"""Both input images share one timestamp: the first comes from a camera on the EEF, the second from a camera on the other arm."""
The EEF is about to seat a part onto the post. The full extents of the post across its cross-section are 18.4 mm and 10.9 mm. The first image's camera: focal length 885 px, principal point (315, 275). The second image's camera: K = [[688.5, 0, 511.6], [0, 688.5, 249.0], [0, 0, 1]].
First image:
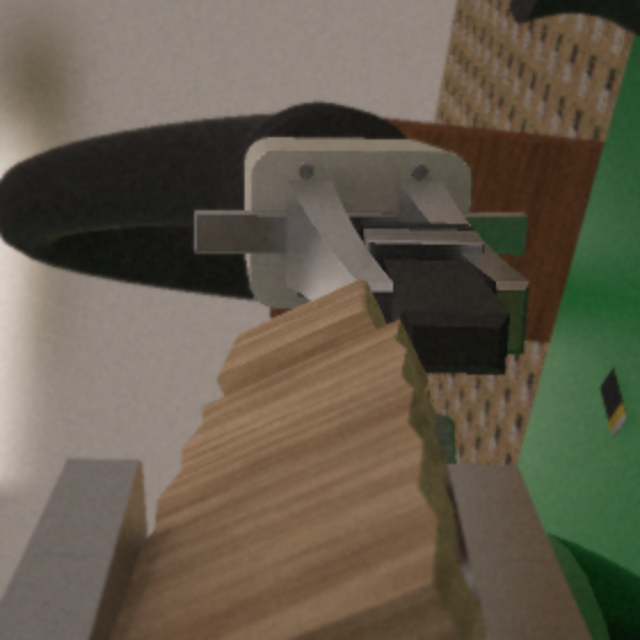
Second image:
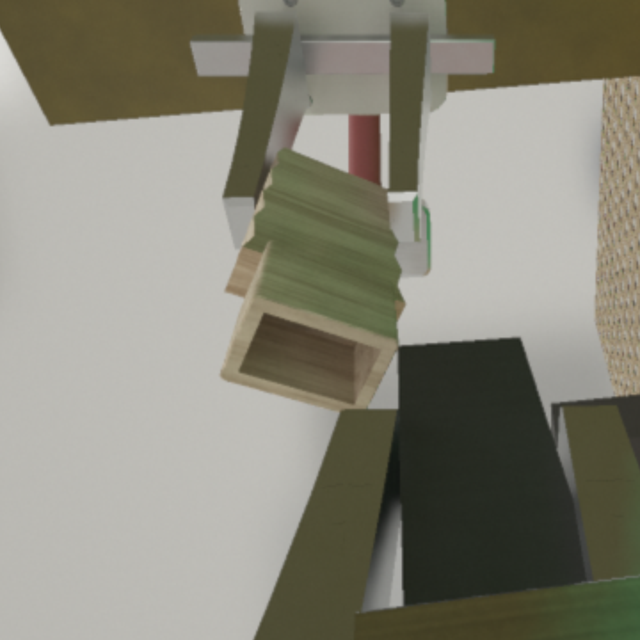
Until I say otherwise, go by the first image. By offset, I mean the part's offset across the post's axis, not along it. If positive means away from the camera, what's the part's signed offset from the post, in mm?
-6.2 mm
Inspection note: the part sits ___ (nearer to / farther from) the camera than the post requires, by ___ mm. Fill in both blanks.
Nearer to, 6.2 mm
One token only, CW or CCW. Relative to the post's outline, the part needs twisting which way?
CW
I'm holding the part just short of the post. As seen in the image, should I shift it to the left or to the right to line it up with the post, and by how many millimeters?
To the right, 21.8 mm
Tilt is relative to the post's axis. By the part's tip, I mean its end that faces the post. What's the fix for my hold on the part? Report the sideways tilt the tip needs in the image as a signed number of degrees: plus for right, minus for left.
-2°
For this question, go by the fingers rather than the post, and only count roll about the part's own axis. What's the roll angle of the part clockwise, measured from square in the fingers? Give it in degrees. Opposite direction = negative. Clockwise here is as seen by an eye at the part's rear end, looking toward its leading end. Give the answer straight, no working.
-27
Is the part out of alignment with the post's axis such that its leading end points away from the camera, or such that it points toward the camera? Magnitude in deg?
1° away
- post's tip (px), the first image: (455, 346)
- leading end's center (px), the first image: (319, 349)
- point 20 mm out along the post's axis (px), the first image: (475, 387)
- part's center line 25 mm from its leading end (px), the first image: (312, 404)
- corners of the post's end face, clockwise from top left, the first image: (413, 325), (499, 327), (496, 367), (411, 365)
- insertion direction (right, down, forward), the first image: [0.01, -0.22, 0.98]
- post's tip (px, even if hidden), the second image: (459, 364)
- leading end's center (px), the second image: (311, 360)
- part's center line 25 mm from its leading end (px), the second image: (319, 286)
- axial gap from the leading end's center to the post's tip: 4.5 mm
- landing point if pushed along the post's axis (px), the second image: (308, 377)
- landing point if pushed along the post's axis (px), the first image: (320, 341)
